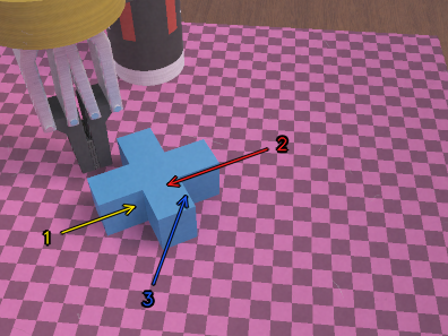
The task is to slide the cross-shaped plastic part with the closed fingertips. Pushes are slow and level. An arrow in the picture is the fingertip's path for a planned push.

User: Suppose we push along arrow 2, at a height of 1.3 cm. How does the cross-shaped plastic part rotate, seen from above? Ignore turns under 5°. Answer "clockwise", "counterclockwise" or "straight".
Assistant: straight
